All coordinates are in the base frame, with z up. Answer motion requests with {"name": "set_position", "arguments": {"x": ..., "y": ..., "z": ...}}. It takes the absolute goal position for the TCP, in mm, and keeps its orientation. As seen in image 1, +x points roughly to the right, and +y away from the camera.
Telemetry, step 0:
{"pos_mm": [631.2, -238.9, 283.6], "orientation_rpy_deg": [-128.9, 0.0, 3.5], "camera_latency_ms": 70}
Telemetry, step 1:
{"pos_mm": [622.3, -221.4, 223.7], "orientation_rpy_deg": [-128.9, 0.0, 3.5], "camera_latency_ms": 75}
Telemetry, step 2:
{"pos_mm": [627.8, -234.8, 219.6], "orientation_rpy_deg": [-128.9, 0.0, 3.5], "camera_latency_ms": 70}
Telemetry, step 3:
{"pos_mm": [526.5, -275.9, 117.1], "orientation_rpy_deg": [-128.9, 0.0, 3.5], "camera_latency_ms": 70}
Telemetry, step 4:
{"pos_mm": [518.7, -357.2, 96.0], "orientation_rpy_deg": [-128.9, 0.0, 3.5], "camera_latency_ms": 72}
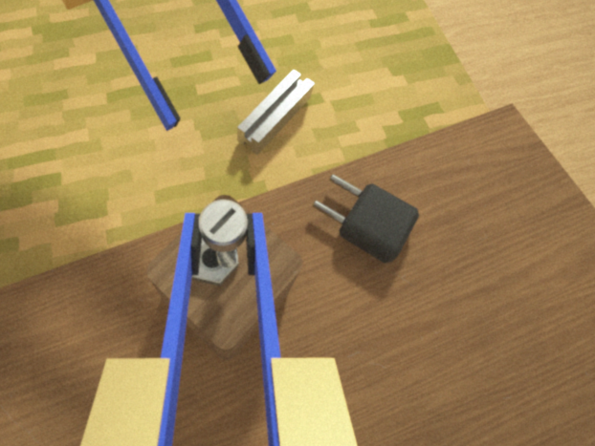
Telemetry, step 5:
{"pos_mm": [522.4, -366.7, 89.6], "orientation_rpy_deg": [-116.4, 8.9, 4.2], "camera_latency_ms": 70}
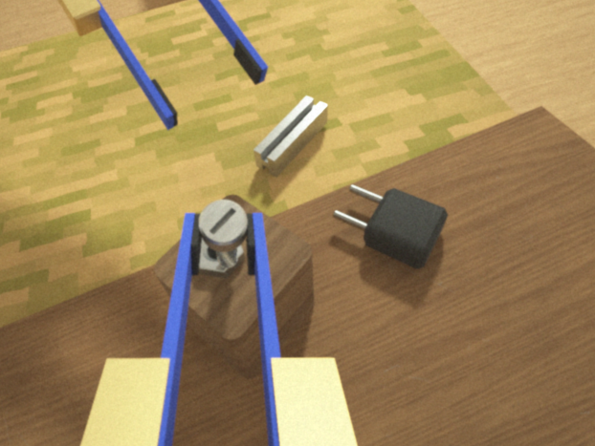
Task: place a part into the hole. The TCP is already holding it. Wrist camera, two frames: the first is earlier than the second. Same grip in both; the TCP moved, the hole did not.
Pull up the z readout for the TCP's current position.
89.6 mm

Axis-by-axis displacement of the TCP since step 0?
[-108.8, -127.8, -194.0]
